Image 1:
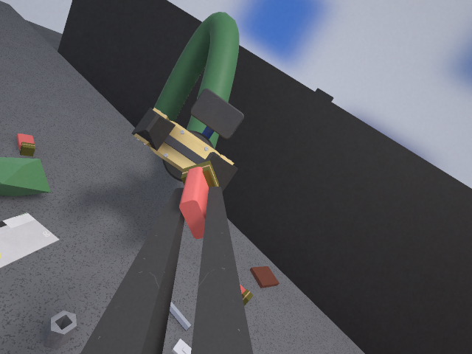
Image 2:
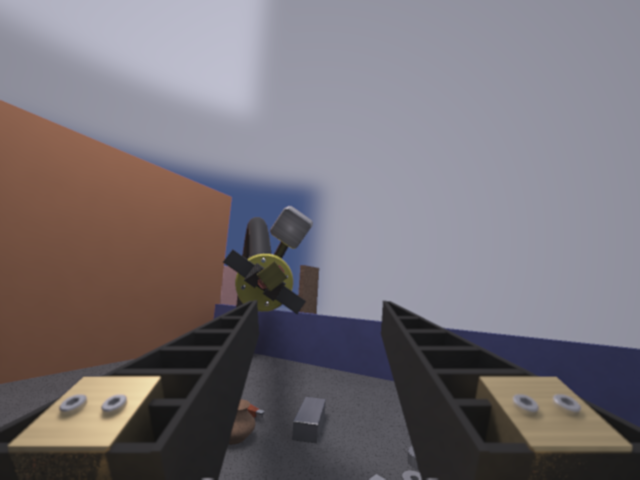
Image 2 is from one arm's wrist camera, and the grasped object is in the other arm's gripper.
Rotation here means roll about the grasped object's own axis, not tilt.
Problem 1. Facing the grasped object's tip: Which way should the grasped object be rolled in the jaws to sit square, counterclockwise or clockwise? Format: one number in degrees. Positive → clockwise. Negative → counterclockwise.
-16
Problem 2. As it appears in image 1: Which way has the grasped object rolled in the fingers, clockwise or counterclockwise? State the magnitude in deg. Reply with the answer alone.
16° counterclockwise
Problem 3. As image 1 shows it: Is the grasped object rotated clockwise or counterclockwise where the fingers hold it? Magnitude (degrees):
16° counterclockwise
